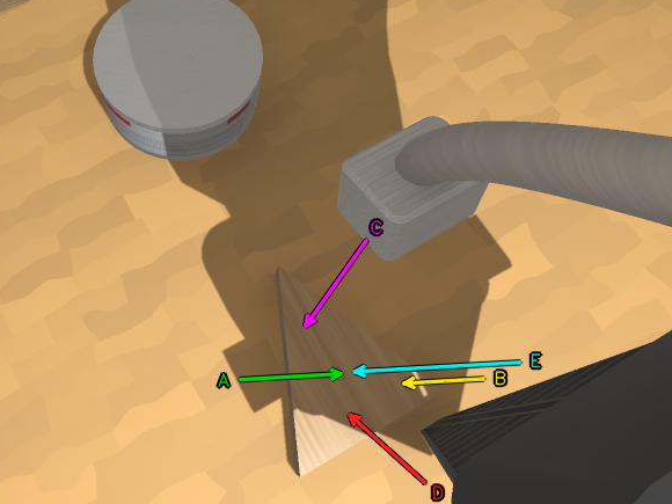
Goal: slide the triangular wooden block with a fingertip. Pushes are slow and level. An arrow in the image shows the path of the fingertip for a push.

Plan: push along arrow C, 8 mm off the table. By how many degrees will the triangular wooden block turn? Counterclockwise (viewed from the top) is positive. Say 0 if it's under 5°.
25
